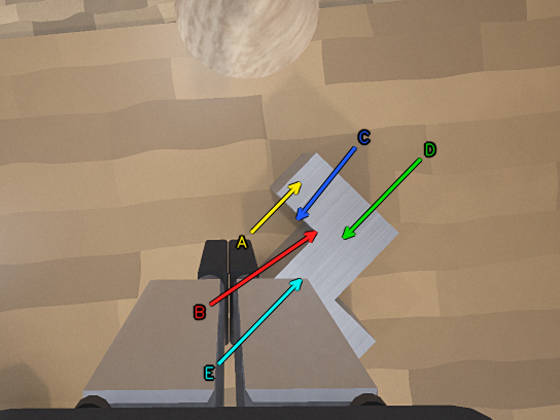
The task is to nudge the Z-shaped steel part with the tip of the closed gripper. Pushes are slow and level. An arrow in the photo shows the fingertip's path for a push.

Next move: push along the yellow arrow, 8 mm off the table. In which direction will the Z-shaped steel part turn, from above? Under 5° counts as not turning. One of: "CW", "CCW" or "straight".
CW
